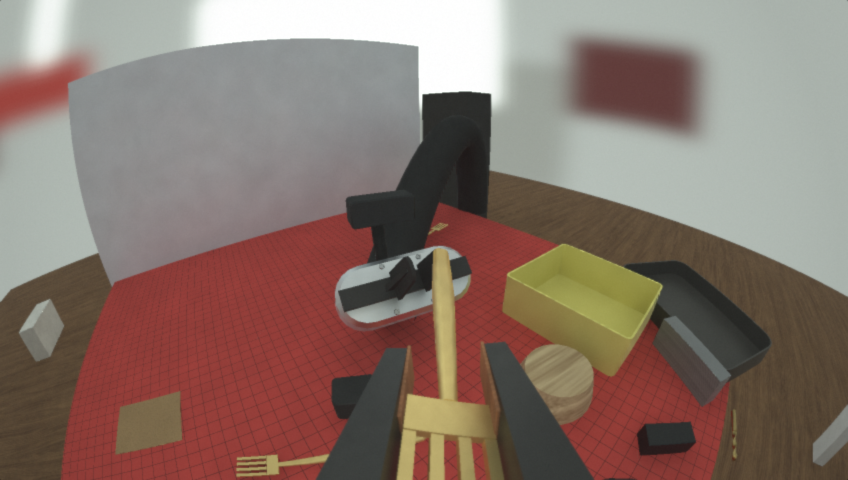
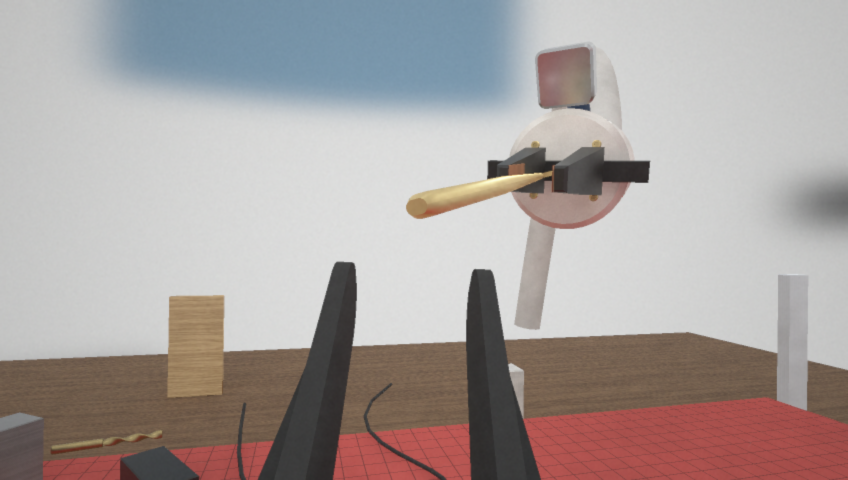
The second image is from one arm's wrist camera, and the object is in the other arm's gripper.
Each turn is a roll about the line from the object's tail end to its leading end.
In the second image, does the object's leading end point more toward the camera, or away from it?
toward
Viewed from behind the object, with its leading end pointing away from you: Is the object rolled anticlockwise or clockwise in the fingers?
clockwise
